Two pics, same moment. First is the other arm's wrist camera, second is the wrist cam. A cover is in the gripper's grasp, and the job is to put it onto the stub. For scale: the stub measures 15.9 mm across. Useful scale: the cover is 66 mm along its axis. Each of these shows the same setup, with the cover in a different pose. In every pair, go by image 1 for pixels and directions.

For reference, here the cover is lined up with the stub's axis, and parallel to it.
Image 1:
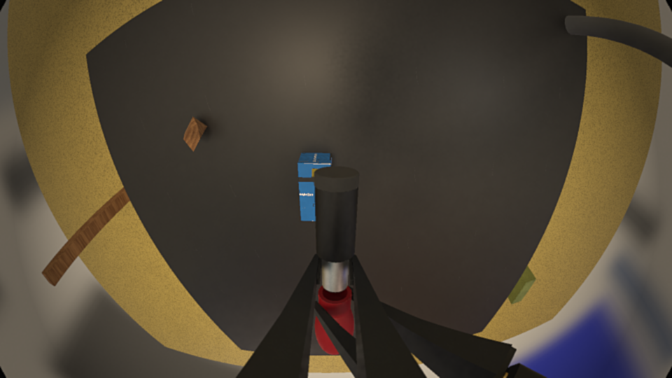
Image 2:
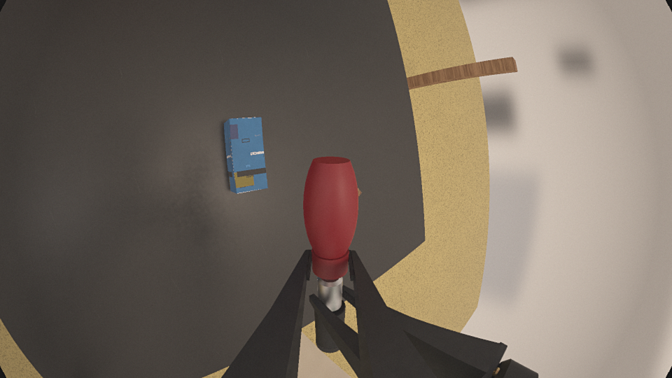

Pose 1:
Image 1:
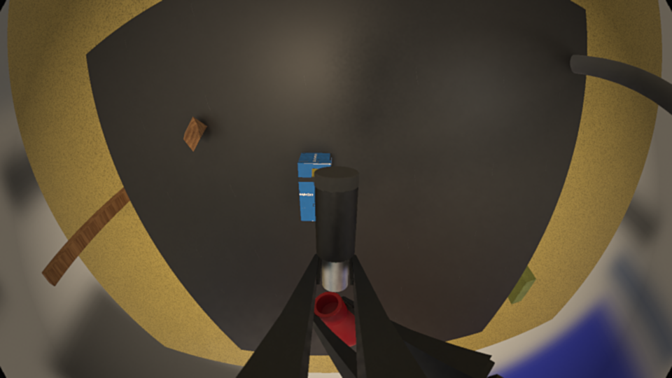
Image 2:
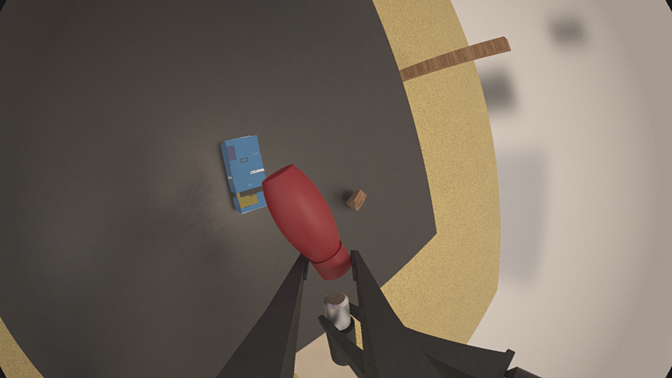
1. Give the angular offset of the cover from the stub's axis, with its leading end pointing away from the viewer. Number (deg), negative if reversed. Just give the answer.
-12.1
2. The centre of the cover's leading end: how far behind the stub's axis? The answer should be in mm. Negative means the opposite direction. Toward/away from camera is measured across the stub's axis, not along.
2.9
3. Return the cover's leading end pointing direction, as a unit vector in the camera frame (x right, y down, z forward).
[-0.29, -0.81, -0.51]
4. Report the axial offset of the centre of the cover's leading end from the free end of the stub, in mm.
20.9 mm

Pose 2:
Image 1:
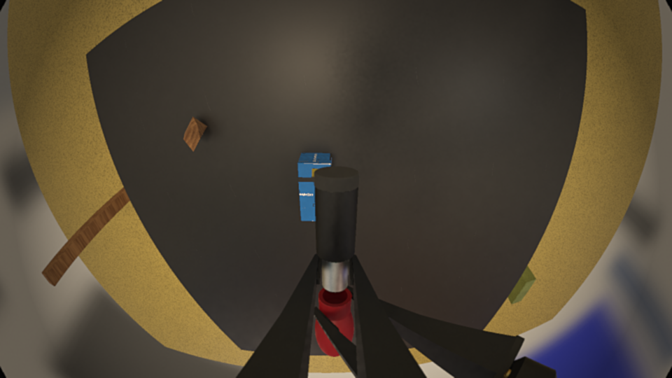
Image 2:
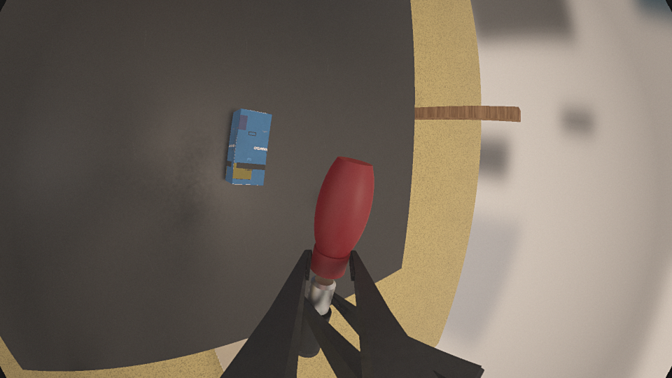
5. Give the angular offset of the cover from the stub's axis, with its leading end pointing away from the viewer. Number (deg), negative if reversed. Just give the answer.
0.1
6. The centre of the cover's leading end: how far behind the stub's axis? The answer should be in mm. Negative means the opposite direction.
-0.1
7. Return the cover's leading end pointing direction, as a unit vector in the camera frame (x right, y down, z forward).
[0.01, -0.94, -0.34]
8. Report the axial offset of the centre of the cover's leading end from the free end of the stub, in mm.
8.8 mm

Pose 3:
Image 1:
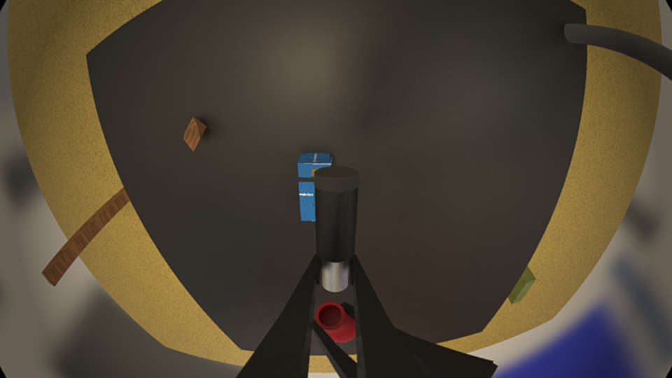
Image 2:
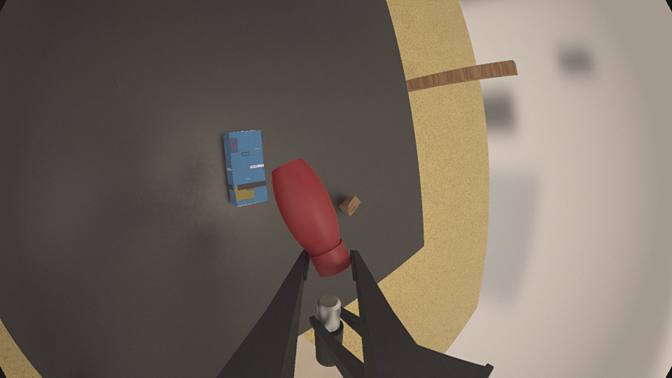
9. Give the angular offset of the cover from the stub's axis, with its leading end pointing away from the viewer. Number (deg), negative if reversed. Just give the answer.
-25.9
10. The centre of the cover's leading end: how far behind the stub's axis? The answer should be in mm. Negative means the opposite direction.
-1.6
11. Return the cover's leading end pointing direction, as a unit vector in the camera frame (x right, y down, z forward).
[-0.20, -0.68, -0.70]
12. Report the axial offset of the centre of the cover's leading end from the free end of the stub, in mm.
28.0 mm

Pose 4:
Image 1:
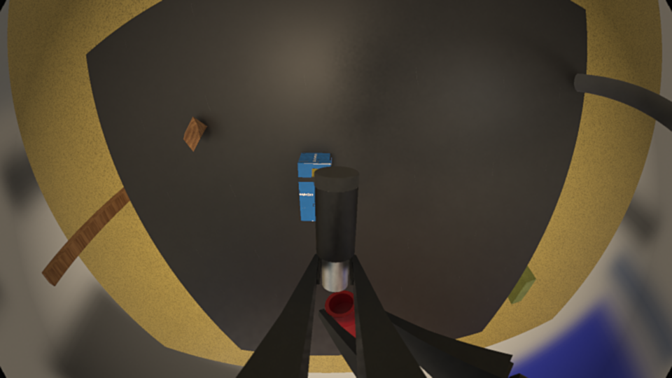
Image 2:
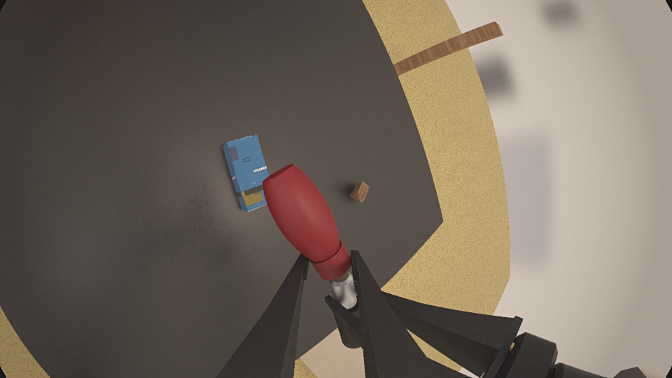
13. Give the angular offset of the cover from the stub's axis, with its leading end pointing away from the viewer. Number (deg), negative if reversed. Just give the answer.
-10.1
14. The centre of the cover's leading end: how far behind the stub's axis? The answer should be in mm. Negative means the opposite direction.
-4.3
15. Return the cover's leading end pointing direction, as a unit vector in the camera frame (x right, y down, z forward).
[-0.22, -0.85, -0.48]
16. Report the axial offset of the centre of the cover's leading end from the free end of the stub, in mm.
12.1 mm
